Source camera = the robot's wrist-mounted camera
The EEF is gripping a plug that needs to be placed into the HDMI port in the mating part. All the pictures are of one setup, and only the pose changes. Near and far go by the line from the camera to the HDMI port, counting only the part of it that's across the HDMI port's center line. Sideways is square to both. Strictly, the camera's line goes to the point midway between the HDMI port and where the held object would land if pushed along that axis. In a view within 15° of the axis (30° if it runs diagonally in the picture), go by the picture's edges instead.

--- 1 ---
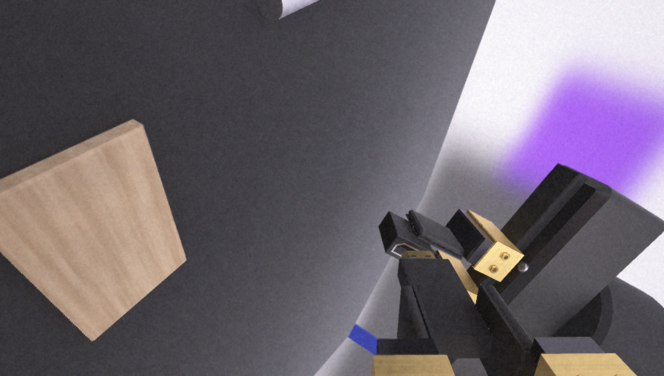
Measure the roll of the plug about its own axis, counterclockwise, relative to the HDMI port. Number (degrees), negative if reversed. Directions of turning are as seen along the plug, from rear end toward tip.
28

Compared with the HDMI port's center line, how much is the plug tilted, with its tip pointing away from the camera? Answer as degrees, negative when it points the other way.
0

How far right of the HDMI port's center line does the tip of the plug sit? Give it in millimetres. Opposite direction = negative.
2.6

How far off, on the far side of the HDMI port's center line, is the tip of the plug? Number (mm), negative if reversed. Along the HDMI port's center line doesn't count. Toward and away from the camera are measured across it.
-0.6

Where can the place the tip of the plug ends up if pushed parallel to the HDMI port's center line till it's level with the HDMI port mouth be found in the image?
(415, 250)

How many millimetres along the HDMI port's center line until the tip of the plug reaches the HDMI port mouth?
3.5 mm

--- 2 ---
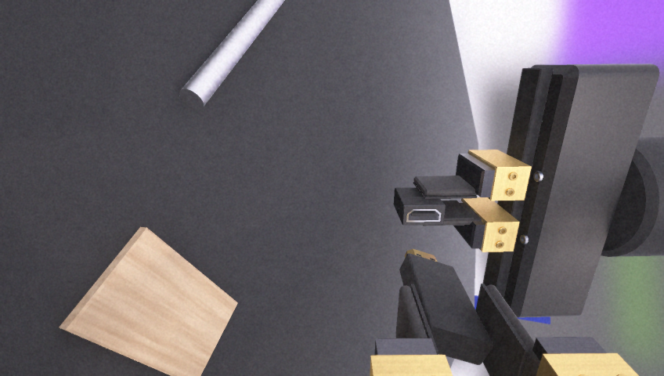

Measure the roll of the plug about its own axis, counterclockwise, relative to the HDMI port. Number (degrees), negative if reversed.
-19

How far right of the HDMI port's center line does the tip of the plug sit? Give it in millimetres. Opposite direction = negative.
-9.5

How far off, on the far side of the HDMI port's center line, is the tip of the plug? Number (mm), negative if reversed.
6.2

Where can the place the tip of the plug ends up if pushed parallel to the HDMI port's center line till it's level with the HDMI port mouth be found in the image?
(411, 234)

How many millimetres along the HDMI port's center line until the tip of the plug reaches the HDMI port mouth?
19.4 mm

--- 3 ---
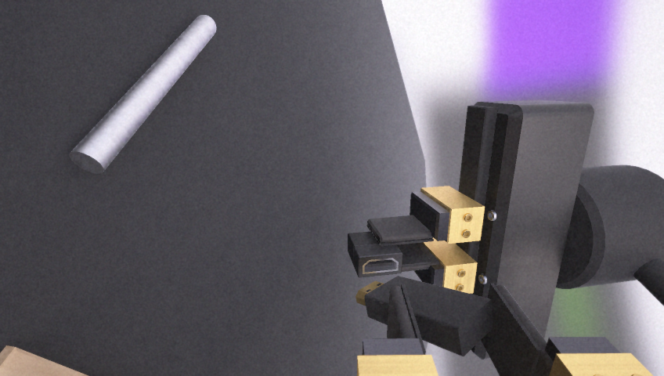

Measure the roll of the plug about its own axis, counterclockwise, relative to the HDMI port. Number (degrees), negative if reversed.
5

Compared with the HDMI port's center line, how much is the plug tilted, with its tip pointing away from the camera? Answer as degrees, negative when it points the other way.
2

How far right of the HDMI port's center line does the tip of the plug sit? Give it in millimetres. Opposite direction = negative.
-9.7

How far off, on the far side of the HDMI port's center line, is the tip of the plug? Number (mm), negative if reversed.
2.6

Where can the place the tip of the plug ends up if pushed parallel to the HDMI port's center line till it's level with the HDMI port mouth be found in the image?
(363, 279)

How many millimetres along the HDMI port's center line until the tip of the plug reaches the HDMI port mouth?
7.8 mm

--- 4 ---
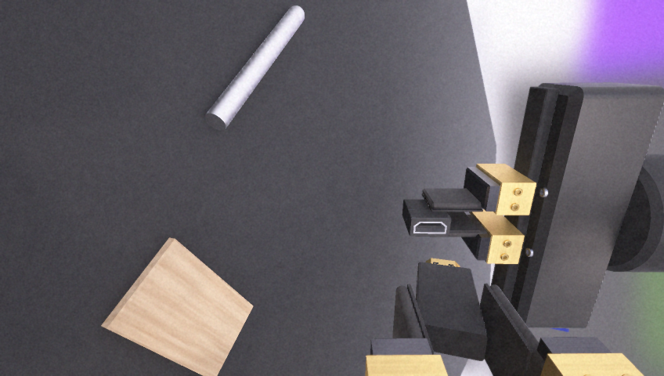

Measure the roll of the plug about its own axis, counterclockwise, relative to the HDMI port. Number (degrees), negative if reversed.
0

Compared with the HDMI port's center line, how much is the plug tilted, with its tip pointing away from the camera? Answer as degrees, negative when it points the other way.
10

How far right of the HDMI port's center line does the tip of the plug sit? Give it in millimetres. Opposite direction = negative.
-2.1

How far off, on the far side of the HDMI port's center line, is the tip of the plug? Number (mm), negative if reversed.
3.8

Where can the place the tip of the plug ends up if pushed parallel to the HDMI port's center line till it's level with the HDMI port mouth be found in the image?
(429, 235)

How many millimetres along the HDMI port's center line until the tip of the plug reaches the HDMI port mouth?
25.2 mm

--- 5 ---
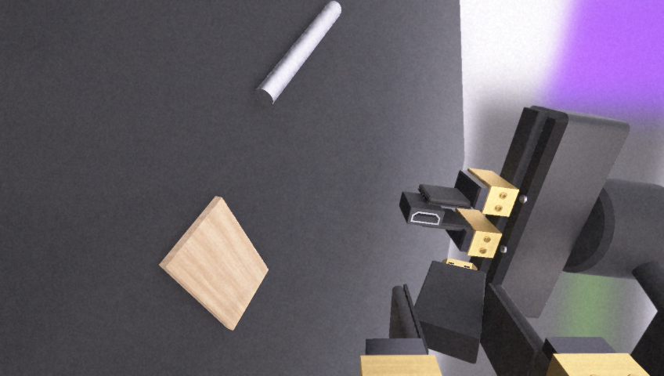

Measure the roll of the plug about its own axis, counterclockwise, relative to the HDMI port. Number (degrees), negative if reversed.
9

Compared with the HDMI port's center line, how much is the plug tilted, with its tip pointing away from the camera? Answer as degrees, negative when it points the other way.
19

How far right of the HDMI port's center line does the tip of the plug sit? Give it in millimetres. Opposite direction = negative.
2.3

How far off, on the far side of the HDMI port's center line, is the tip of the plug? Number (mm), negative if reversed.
-1.8

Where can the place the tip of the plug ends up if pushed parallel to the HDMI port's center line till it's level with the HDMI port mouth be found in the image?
(428, 213)

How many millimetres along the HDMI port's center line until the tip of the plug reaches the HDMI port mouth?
48.7 mm

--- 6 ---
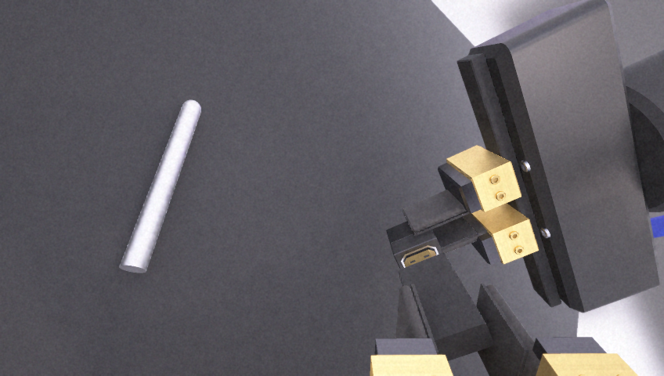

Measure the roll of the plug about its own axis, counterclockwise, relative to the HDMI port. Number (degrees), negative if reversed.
0

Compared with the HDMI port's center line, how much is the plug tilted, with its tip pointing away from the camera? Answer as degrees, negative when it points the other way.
0

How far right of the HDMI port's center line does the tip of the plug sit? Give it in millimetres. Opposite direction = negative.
-0.2

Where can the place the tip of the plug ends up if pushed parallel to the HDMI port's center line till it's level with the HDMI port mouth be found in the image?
(418, 256)

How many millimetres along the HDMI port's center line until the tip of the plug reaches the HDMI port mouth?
1.2 mm

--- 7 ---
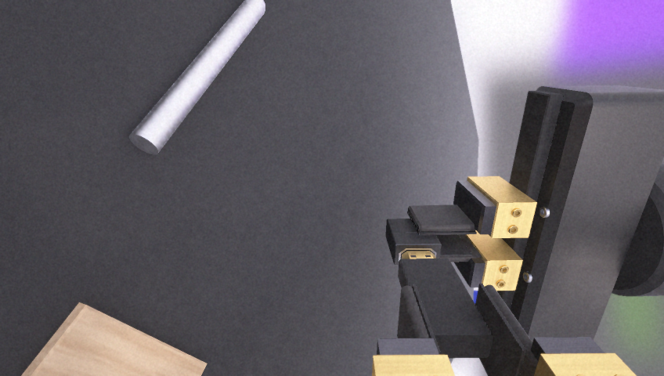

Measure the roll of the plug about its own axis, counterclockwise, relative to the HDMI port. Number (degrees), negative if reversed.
0

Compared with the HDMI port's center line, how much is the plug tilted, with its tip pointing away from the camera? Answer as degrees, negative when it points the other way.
0

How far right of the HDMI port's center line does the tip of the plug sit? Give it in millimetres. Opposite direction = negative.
0.0

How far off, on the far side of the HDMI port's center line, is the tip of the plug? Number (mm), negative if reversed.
0.0

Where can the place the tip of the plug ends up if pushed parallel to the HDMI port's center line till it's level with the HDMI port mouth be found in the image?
(417, 254)

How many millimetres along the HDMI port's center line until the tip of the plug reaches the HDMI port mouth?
0.2 mm

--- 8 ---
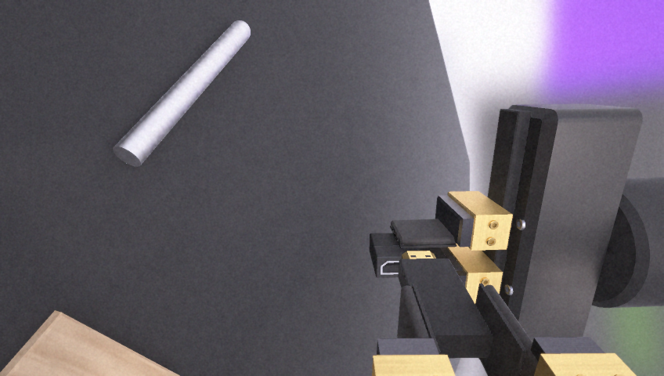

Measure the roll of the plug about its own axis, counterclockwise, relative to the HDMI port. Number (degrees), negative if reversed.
0

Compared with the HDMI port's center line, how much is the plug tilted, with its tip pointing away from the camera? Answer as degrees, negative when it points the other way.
-3

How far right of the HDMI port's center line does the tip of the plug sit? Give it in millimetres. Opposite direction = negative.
9.6

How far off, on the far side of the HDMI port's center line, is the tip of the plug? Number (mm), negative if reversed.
-2.4

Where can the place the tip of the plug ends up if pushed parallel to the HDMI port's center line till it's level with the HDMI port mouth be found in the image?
(417, 254)

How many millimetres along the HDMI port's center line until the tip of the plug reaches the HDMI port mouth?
0.4 mm
